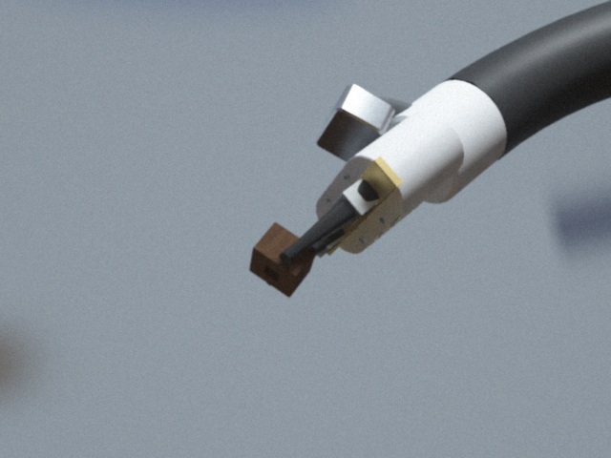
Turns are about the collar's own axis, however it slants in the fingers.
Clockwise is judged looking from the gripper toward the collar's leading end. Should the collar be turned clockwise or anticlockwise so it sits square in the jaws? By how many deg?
11.2° anticlockwise

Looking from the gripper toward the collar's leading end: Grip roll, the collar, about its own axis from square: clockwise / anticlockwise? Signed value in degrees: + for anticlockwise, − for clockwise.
-11.2
